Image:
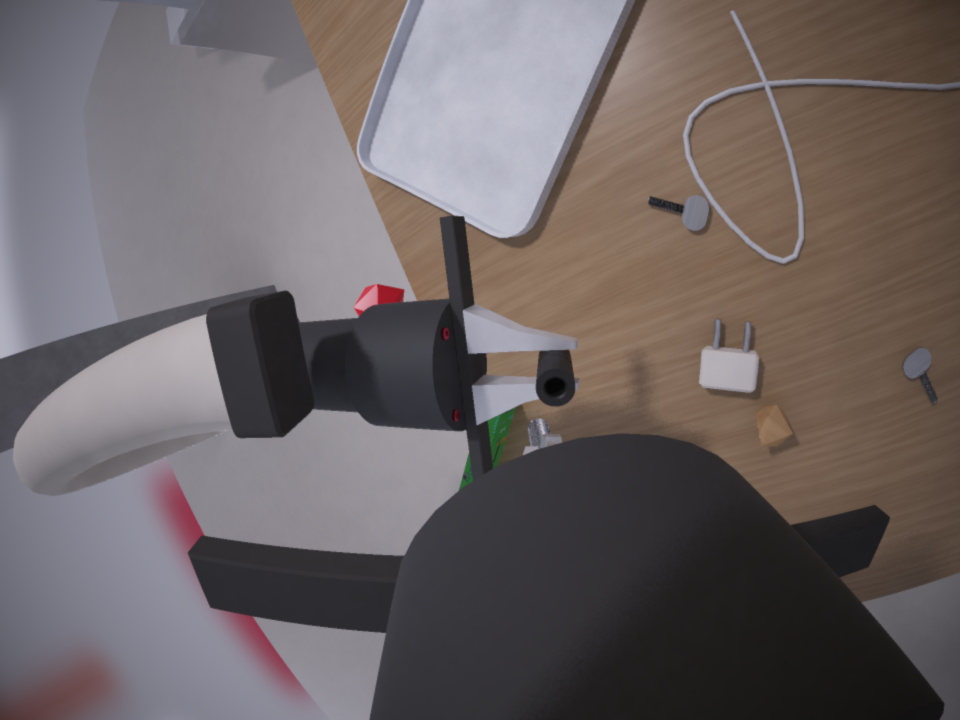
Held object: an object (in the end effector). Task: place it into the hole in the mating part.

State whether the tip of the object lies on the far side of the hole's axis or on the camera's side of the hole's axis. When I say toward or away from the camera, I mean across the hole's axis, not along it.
Far side
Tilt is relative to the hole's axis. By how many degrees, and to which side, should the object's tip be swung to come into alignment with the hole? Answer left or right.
6.8 degrees, right
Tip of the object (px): [538, 427]
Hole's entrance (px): [555, 387]
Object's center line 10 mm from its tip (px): [541, 442]
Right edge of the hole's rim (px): [565, 388]
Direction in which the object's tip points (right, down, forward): [0.04, -0.27, 0.96]
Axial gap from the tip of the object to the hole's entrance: 27 mm
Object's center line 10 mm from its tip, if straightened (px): [536, 442]
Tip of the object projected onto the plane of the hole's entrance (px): [540, 395]
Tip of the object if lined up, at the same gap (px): [556, 418]
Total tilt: 6.9 degrees
